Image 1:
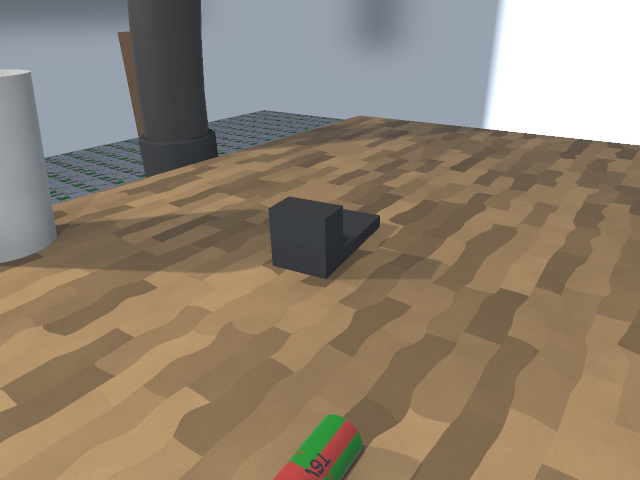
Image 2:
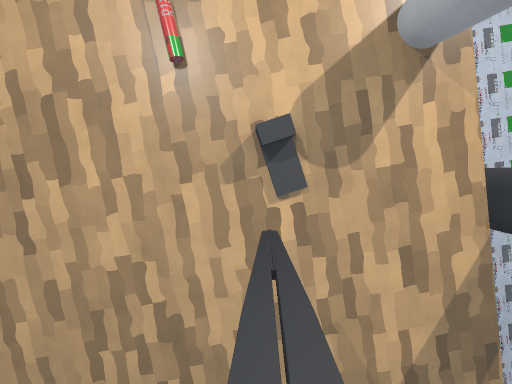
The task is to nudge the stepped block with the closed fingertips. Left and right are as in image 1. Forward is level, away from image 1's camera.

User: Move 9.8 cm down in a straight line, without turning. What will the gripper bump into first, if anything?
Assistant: Nothing
